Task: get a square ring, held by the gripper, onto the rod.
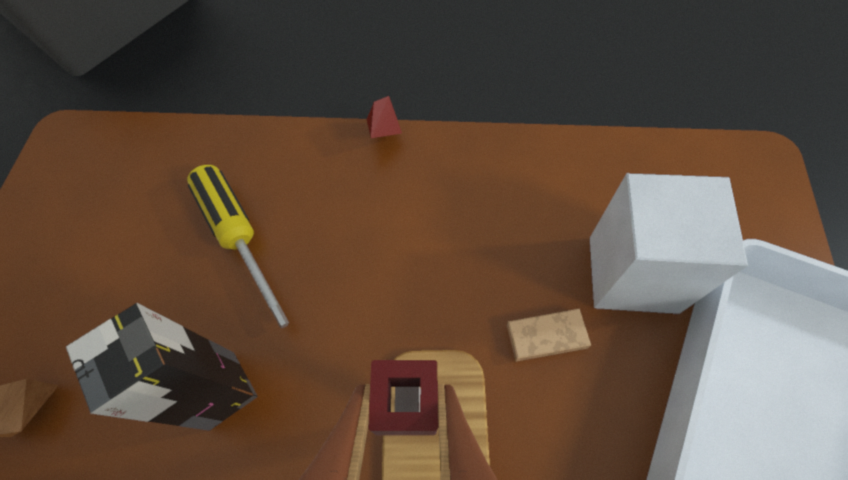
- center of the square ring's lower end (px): [405, 402]
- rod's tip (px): [406, 399]
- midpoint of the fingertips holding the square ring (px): [405, 389]
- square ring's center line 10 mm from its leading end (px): [404, 397]
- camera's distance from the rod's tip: 15.0 cm

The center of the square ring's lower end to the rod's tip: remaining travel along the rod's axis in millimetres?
Hard to tell when looking along the axis: probably 0 to 8 mm. A side view would help.
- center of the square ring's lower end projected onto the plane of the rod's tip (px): [406, 403]

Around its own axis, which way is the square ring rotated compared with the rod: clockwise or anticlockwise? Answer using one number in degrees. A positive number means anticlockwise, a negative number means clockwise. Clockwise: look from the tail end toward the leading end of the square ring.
0

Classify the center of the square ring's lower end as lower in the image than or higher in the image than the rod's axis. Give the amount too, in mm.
lower, 1.2 mm

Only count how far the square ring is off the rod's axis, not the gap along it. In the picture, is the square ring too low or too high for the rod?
It's too low in the picture.

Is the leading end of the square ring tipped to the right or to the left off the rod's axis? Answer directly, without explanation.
left

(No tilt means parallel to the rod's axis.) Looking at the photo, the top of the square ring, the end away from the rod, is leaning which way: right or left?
right

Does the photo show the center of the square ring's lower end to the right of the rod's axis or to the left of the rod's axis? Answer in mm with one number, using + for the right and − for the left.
0.0
